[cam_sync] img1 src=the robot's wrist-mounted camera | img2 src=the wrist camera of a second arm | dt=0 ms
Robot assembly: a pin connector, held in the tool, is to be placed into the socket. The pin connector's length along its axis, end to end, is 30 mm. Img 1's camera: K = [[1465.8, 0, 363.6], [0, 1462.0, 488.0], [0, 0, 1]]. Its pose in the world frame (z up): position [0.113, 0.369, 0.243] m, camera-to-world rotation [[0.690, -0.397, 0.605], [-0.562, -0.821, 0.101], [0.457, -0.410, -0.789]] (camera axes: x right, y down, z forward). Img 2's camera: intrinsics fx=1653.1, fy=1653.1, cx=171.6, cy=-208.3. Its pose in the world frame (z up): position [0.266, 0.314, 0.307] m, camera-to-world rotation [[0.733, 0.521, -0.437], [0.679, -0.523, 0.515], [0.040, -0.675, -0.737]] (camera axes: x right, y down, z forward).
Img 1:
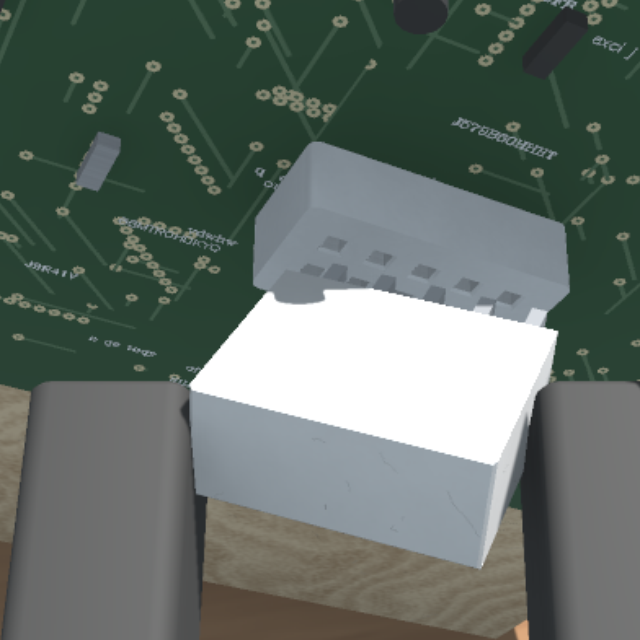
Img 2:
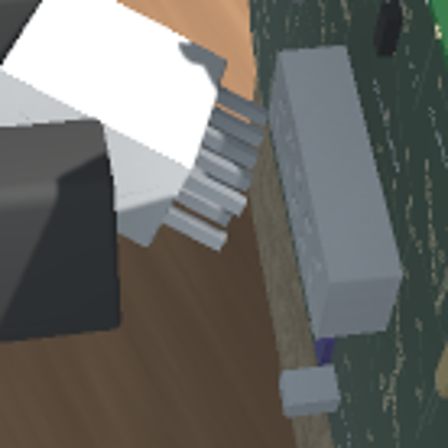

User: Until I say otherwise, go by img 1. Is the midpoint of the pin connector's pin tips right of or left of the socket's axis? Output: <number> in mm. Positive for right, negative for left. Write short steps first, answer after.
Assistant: Leading end at (435, 316), socket at (411, 287)
Gap along the axis ≈ 6.4 mm
Pushed straight in, it lands at (433, 263)
Its miss has a component of 22.3 px right
Scale that way ≈ 9.81 px/mm
Offset = 22.3 / 9.81 = 2.3 mm
Answer: 2.3
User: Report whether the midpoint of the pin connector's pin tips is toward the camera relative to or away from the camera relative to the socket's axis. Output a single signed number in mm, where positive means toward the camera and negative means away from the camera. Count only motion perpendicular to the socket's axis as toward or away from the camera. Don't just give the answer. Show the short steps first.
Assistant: Img 1: leading end at (435, 316), socket at (411, 287)
Img 2: leading end at (245, 178), socket at (296, 191)
Let g be the gap along the axis, d the offset away from img 1's camera, and s the offset to the right in img 1
s ≈ 2.3 mm
In img 1 it looks 2.9 mm out along the axis: 0.82 g + 0.58 d - 0.01 s = 2.9
In img 2 it looks -2.1 mm across the axis (down is positive): 0.85 d + 0.53 s = -2.1
Solving: g = 6.3 mm, d = -3.9 mm
Answer: 3.9
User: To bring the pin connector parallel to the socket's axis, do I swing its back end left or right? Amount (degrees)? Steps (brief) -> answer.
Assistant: Leading end at (435, 316)
30 mm back along its center line: (334, 479)
If it were straight, that would be at (442, 595)
The difference has a component of 102.0 px left
At about 11.6 px/mm, that's 102.0 / 11.6 = 8.8 mm
Its back end leans asin(8.8 / 30) = 17° that way, so its leading end points right
Answer: Right, 17°
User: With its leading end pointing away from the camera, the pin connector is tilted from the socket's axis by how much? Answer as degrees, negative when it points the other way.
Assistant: 28
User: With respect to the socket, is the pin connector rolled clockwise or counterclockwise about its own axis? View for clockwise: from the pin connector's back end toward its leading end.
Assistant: Counterclockwise
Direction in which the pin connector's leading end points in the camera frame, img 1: [0.31, -0.54, 0.78]
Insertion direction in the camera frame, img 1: [0.00, -0.89, 0.46]
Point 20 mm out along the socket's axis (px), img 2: (126, 210)
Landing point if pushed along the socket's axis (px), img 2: (300, 172)
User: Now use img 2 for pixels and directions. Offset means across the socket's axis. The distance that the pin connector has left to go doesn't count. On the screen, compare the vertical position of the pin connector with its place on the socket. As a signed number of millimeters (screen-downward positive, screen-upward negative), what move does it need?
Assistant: +2.1 mm
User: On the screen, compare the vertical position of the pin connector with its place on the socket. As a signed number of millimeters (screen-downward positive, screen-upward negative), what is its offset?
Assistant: -2.1 mm
